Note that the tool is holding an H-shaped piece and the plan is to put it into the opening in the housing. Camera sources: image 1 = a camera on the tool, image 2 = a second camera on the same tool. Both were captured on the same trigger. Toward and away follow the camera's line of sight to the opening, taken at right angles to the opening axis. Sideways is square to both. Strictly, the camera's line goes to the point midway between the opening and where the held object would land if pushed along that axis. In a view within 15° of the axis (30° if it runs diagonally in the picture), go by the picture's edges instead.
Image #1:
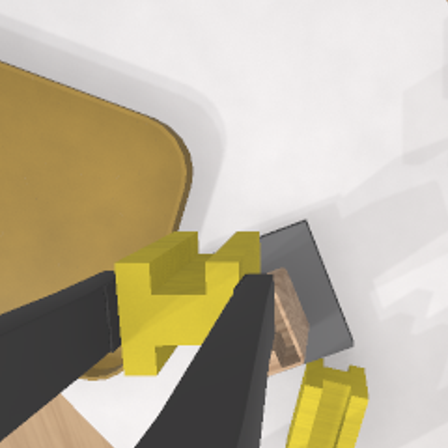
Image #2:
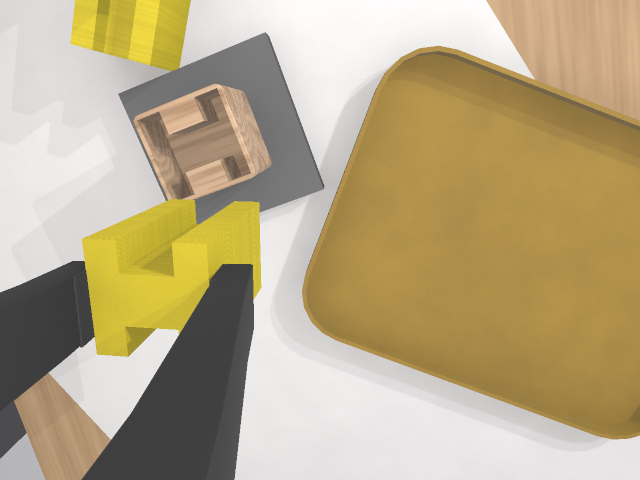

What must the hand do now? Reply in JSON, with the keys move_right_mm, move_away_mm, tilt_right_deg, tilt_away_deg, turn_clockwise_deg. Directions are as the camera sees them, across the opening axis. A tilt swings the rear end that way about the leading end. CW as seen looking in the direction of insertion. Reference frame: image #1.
{"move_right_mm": 31.7, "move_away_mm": 28.5, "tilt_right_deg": -2, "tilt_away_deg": 3, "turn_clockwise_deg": -21}
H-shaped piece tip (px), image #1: (218, 272)
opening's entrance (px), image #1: (252, 341)
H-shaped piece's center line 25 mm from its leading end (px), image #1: (207, 287)
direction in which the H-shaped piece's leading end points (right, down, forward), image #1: [-0.07, -0.20, 0.98]
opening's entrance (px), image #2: (194, 147)
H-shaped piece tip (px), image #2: (216, 244)
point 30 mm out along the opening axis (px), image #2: (169, 151)
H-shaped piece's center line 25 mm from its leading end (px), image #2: (196, 261)
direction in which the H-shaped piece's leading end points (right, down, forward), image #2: [0.11, -0.27, 0.96]
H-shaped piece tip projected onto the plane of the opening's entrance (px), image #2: (224, 236)
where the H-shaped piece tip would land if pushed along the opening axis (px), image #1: (225, 265)
